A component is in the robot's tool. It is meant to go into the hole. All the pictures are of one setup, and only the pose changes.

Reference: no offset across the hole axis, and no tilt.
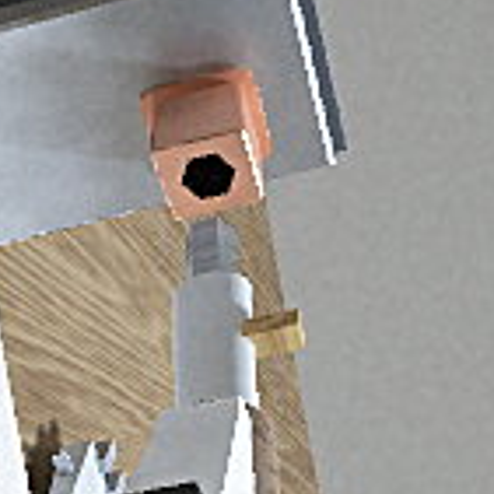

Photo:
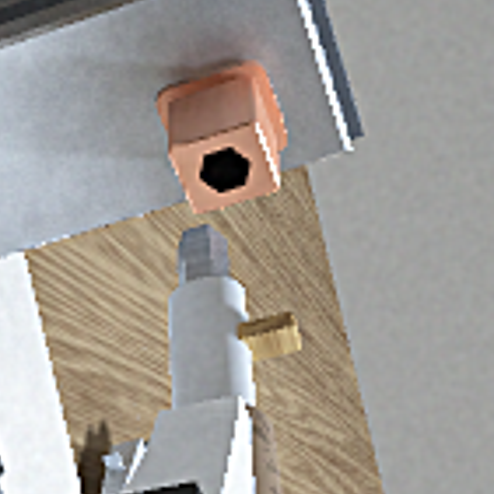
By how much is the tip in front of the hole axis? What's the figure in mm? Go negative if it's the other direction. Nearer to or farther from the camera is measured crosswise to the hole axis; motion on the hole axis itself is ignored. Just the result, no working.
0.9

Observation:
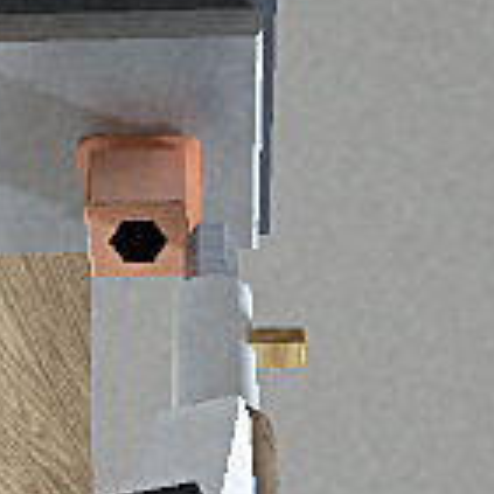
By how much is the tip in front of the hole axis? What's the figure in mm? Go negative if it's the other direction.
1.0

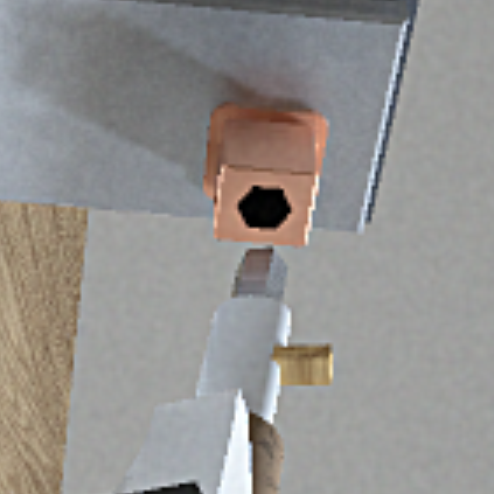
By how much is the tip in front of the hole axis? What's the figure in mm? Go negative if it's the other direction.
-2.2

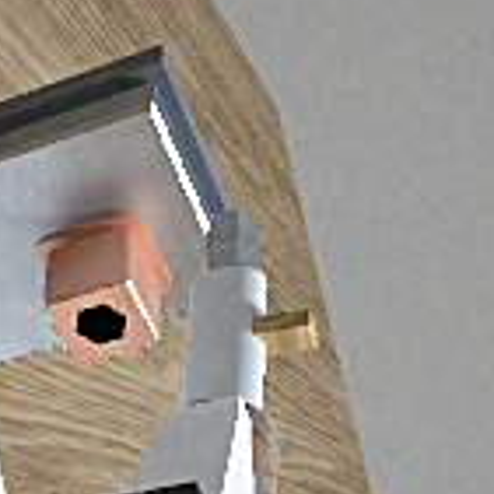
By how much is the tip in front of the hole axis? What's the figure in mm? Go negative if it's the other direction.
20.8

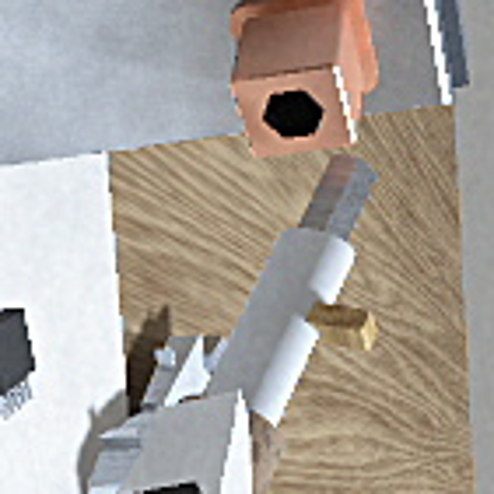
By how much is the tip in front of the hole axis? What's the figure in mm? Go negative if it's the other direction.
-3.5

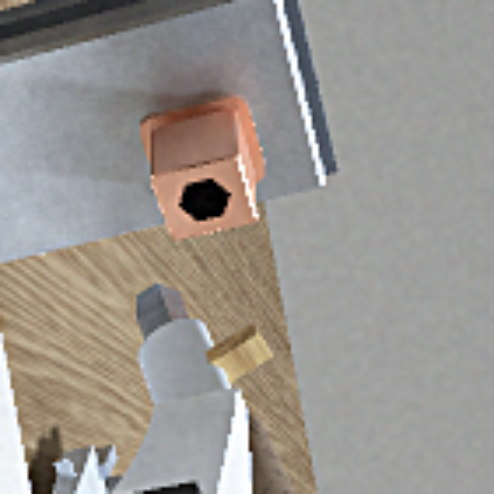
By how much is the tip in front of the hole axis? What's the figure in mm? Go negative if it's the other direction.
-2.8

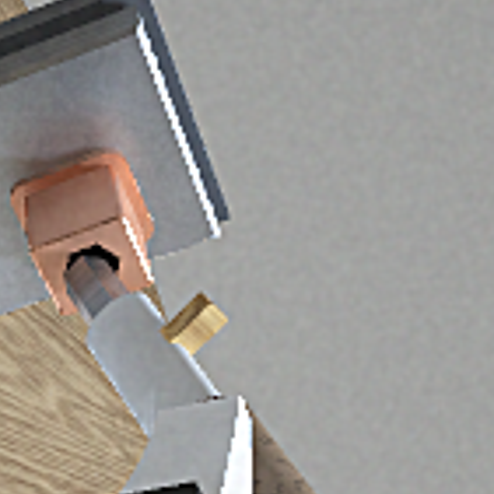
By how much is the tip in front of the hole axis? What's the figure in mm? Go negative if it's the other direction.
-0.3
